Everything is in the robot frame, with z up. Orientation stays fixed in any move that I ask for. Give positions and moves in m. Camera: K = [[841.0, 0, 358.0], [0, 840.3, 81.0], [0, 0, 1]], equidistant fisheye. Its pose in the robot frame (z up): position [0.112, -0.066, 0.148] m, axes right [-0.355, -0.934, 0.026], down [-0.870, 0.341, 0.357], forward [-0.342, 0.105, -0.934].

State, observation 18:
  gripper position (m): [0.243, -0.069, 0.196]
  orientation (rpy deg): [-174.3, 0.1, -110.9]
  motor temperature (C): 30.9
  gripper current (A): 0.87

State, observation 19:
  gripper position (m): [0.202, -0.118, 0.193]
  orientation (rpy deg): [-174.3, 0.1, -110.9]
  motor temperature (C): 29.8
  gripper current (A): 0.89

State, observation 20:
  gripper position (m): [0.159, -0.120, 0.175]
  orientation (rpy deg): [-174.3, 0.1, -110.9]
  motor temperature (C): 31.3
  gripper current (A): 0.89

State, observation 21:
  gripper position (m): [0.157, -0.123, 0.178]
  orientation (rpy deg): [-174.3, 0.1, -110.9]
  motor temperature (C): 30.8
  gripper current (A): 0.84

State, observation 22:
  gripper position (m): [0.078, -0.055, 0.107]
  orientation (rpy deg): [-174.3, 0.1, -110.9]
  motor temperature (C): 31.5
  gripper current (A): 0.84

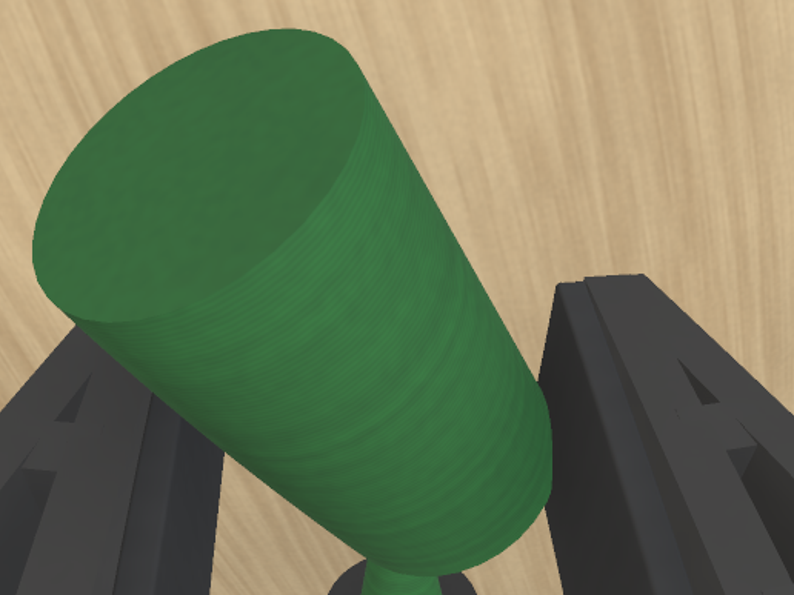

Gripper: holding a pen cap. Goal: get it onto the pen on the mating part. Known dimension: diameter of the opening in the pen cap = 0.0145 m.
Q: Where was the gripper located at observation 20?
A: [0.159, -0.120, 0.175]
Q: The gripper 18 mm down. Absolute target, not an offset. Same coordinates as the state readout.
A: [0.078, -0.055, 0.089]
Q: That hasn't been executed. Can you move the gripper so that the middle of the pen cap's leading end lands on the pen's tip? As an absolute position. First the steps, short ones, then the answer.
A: Now at [0.078, -0.055, 0.107]
Move by [-0.007, 0.005, 0.000]
x: 0.078 - 0.007 = 0.071
y: -0.055 + 0.005 = -0.050
z: 0.107 + 0.000 = 0.107
Final answer: [0.071, -0.050, 0.107]
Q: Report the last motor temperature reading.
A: 31.5 C
